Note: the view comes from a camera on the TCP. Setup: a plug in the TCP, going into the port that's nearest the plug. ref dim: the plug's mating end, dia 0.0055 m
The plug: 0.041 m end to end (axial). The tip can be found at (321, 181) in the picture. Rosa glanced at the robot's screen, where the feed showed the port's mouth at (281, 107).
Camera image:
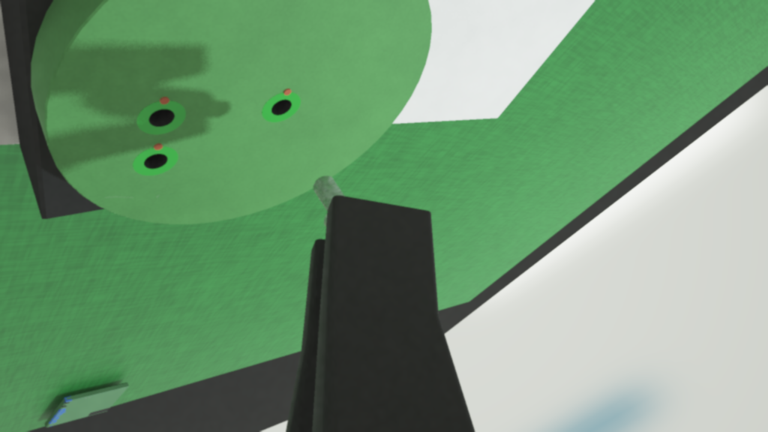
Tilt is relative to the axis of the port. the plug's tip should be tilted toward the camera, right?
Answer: yes
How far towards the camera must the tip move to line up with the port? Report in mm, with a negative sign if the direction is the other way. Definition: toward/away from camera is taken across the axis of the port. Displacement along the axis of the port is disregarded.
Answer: 0
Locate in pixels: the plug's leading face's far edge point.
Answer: (323, 185)
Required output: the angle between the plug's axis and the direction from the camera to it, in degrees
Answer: 56 deg
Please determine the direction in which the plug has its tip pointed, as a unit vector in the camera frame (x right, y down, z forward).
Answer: [-0.51, -0.73, 0.46]
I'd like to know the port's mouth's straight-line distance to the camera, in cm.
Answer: 14.9 cm
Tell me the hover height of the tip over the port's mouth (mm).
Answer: 25 mm
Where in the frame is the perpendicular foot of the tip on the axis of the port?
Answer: (323, 181)
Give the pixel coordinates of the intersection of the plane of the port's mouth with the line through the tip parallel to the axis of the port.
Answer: (279, 107)
